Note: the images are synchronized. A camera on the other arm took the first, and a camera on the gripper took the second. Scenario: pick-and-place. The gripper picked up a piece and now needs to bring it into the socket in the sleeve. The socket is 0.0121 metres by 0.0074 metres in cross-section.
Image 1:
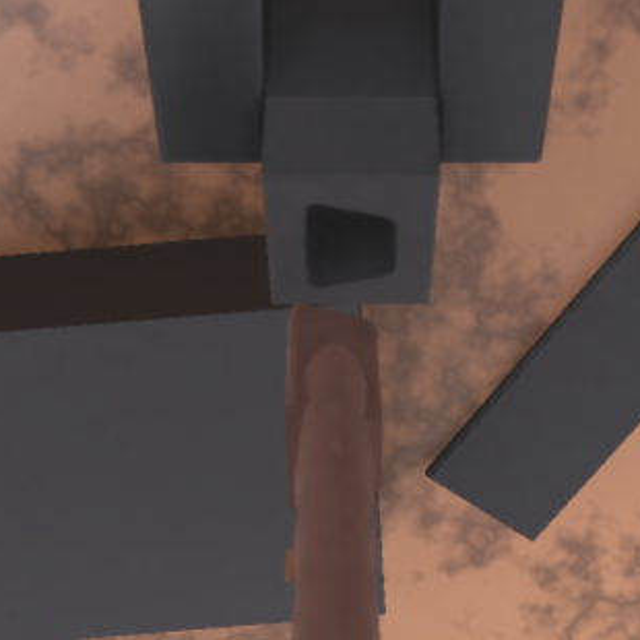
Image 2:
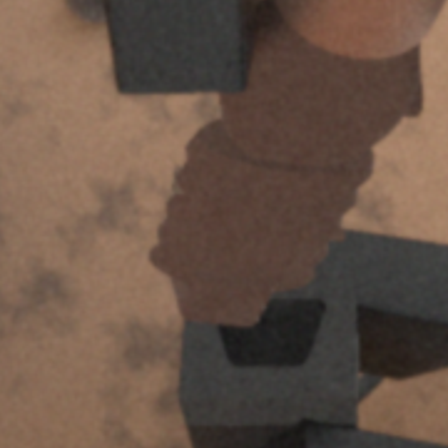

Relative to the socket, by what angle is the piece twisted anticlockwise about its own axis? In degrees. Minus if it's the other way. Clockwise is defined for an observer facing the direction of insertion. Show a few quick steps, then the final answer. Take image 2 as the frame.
Across its tip, its midline runs from [166, 287] to [271, 297]
Matched to the socket, that would run from [166, 287] to [271, 297]
So it's rolled about 0°
Answer: 0

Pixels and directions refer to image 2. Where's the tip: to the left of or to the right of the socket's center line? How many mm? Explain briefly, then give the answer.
Tip at [219, 292], socket at [268, 332]
Gap along the axis ≈ 6.9 mm
Pushed straight in, it lands at [225, 320]
Its miss has a component of 40.5 px to the left
Scale that way ≈ 9.55 px/mm
Offset = 40.5 / 9.55 = 4.2 mm
Answer: 4.2 mm left

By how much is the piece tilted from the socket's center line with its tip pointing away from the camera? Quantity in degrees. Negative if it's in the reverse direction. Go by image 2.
4

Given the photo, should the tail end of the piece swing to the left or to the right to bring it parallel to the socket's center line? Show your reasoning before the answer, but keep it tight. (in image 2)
Tip at [219, 292]
50 mm back along its center line: [338, 31]
If it were straight, that would be at [161, 10]
The difference has a component of 169.7 px to the right
At about 13.31 px/mm, that's 169.7 / 13.31 = 12.7 mm
Its tail end leans asin(12.7 / 50) = 15° that way, so its tip points to the left
Answer: Left

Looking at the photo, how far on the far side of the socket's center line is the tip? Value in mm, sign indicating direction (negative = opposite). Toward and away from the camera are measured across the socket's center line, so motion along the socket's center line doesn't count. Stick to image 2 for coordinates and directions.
2.3

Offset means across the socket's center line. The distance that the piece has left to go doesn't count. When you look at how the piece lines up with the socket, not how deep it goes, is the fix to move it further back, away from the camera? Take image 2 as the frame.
No
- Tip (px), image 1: [333, 354]
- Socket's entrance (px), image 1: [350, 247]
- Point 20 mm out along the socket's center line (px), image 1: [350, 493]
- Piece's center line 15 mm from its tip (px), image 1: [335, 517]
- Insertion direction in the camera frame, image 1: [0.00, -0.71, 0.70]
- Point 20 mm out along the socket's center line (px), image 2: [255, 247]
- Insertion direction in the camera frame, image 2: [0.02, 0.64, 0.77]
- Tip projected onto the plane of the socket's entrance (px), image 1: [334, 278]

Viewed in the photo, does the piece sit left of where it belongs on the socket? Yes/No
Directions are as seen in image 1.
Yes

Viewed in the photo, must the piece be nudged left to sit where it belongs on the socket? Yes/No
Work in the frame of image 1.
No
